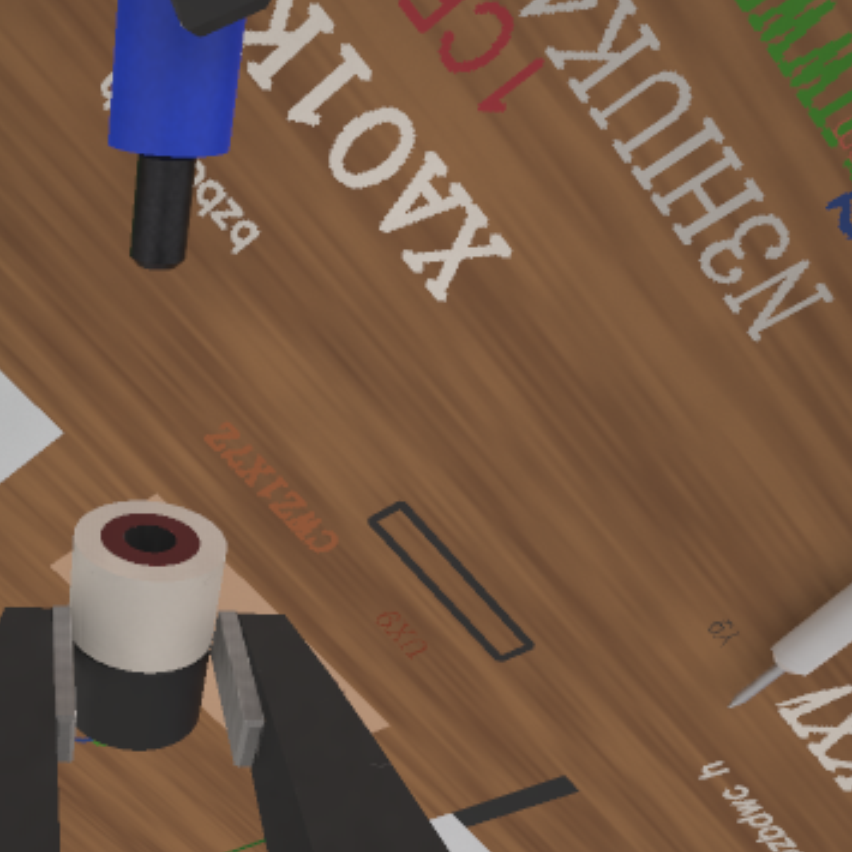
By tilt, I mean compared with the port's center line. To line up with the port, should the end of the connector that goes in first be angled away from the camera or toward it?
away
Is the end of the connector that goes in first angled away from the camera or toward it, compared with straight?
toward
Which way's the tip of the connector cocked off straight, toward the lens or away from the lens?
Toward
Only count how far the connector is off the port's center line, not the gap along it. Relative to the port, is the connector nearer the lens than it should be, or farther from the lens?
Farther
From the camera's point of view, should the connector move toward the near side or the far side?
Toward the near side.
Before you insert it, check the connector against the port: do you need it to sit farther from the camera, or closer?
Closer
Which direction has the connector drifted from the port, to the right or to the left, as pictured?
It has drifted to the left.
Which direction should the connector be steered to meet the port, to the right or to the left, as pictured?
It should be steered to the right.
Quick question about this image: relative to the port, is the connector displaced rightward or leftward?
It's displaced leftward.
